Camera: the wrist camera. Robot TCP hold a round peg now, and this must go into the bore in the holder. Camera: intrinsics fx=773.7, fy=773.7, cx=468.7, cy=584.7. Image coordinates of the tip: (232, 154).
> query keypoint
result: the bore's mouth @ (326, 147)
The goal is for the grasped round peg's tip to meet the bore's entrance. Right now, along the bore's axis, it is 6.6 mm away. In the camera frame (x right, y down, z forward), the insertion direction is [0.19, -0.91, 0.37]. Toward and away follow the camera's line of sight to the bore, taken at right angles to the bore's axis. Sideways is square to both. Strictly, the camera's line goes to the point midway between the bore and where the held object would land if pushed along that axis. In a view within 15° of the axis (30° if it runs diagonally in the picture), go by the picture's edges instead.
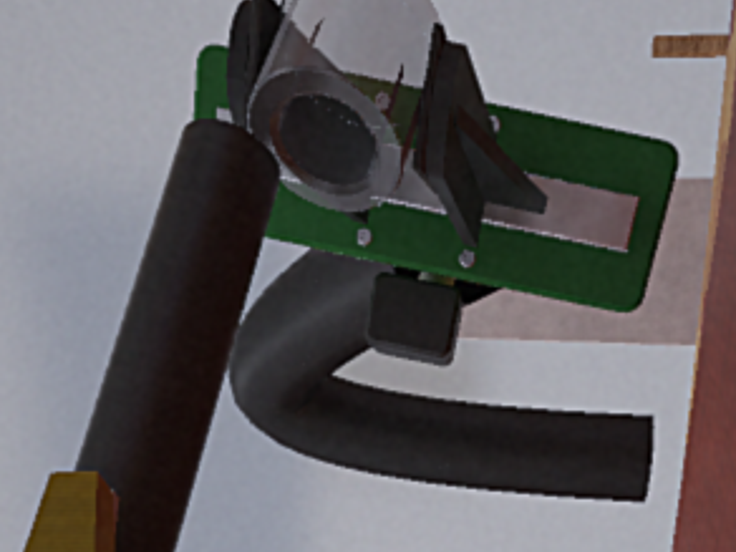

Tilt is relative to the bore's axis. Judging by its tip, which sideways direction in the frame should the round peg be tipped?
Right

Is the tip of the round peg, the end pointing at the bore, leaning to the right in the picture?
No

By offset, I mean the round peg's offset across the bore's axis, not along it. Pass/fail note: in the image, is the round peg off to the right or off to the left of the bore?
Off to the left

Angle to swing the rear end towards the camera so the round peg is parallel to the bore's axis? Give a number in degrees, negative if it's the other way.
+8

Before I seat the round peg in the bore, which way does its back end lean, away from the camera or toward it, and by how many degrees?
Away from the camera, by 8 degrees.
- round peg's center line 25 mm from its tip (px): (191, 291)
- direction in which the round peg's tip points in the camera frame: [0.19, -0.96, 0.21]
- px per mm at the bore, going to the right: 6.6
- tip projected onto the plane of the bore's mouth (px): (244, 126)
